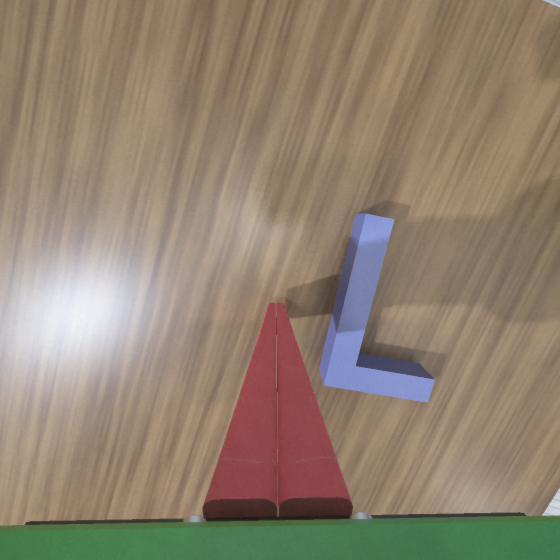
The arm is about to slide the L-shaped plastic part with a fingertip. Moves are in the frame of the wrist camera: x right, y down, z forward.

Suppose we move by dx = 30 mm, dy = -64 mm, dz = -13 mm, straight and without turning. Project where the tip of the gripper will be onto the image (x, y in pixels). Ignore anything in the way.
(333, 197)

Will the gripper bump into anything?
No.
